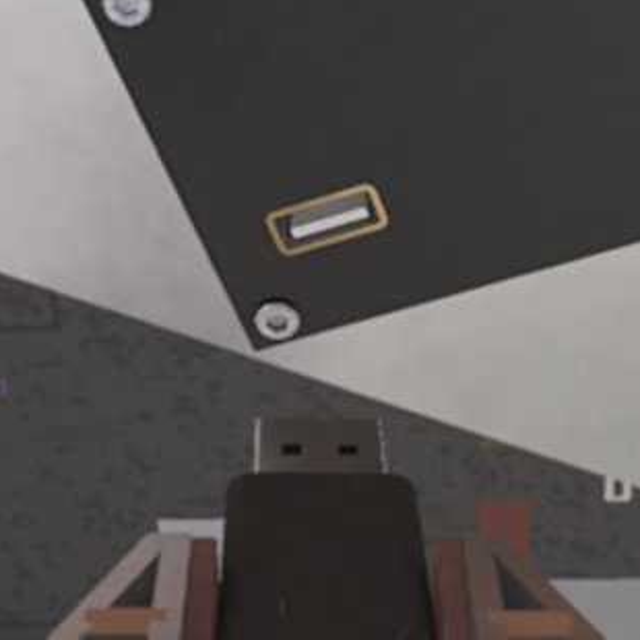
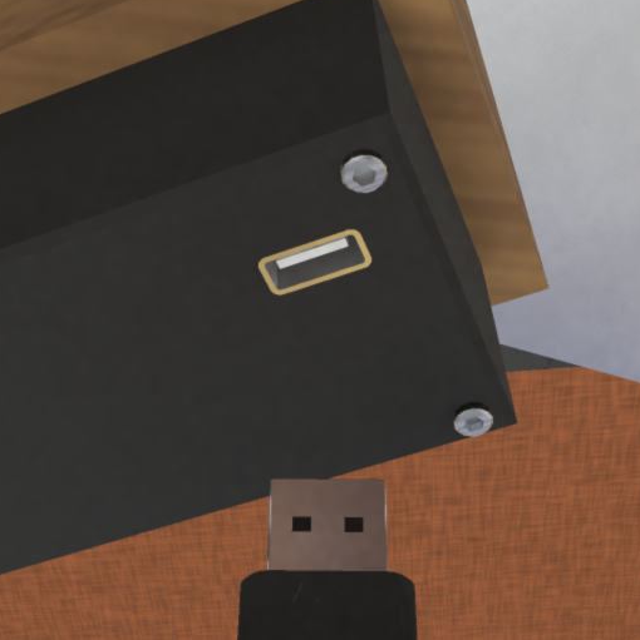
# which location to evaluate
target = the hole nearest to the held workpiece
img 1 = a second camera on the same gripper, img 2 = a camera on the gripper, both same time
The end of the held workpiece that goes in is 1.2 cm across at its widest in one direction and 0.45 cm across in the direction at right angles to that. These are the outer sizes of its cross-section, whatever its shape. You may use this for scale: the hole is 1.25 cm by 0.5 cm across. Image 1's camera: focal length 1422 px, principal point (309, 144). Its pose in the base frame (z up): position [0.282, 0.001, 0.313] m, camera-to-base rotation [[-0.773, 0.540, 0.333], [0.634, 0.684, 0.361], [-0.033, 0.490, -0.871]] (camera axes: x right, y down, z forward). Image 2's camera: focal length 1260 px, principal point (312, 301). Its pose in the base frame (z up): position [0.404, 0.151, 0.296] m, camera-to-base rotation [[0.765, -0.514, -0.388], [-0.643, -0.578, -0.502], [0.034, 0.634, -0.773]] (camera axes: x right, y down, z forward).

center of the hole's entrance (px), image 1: (326, 220)
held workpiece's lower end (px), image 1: (318, 437)
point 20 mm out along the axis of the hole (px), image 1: (322, 318)
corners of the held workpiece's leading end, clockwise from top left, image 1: (256, 416), (380, 417), (378, 457), (256, 456)
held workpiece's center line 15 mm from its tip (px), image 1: (321, 530)
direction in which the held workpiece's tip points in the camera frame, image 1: [-0.01, -0.36, 0.93]
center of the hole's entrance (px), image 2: (314, 262)
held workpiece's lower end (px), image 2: (327, 489)
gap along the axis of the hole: 39.4 mm
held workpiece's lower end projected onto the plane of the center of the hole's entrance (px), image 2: (314, 262)
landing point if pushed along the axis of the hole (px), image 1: (327, 220)
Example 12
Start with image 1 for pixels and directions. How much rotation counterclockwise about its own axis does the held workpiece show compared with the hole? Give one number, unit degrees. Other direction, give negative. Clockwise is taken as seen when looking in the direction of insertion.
-21
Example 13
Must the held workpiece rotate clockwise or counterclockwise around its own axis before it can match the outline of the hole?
counterclockwise
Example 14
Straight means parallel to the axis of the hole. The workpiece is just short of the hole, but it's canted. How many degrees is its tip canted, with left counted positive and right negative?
+2°
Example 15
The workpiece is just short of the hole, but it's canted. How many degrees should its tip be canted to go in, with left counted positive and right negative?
-2°
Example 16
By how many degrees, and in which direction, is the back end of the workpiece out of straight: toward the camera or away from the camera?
9°, toward the camera
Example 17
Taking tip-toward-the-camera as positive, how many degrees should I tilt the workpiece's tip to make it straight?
9 degrees
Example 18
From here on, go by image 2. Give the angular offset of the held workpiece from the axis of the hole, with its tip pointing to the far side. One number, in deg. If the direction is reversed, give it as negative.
-8
